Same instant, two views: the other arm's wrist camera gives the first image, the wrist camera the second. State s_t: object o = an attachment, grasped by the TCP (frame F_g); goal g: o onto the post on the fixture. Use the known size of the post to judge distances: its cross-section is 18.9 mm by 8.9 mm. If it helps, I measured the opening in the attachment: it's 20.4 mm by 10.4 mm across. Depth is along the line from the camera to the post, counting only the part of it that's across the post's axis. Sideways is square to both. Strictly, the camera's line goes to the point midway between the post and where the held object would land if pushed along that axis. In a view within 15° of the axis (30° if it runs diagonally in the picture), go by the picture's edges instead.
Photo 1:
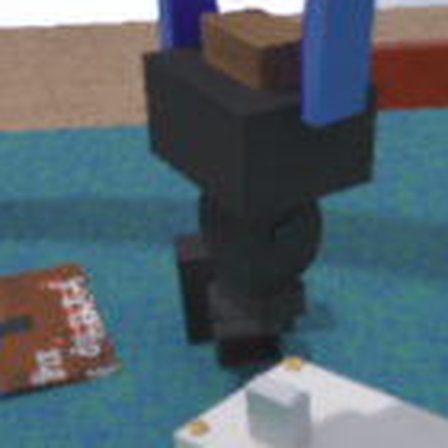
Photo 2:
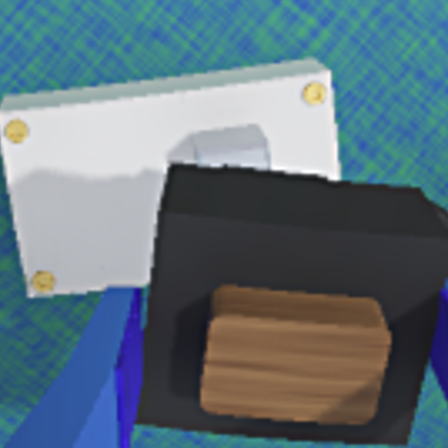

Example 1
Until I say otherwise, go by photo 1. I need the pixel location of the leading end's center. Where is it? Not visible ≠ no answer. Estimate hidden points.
(260, 302)

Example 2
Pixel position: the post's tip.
(276, 386)

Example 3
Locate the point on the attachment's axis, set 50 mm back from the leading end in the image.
(259, 139)

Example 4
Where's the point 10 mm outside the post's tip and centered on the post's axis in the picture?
(273, 358)

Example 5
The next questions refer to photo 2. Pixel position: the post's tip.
(235, 163)

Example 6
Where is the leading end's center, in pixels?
(270, 200)

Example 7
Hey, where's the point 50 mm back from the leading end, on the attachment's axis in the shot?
(283, 291)

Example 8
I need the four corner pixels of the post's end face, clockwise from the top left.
(203, 156), (265, 147), (267, 170), (205, 179)

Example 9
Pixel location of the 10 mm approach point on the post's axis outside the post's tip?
(240, 175)

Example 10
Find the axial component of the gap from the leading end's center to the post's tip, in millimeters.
27 mm

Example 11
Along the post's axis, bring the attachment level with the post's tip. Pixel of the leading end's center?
(253, 166)

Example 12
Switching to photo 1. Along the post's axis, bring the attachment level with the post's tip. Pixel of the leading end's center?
(268, 379)

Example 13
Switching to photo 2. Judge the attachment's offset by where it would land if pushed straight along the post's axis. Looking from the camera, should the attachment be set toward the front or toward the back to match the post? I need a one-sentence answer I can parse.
It should be set toward the front.

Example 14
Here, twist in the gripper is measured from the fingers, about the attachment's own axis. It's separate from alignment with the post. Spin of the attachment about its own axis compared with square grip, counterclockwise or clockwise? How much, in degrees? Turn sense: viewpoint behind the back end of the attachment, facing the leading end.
Clockwise, 7°

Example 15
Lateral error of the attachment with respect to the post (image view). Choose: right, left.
Right

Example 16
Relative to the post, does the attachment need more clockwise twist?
No.

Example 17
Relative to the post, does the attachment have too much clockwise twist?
Yes.

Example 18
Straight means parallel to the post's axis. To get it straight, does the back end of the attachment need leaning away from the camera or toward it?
Away from the camera

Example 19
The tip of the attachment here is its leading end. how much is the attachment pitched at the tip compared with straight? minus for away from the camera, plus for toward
-3°

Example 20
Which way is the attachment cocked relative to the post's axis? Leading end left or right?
Right

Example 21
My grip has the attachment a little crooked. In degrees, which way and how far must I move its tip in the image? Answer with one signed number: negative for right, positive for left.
6°
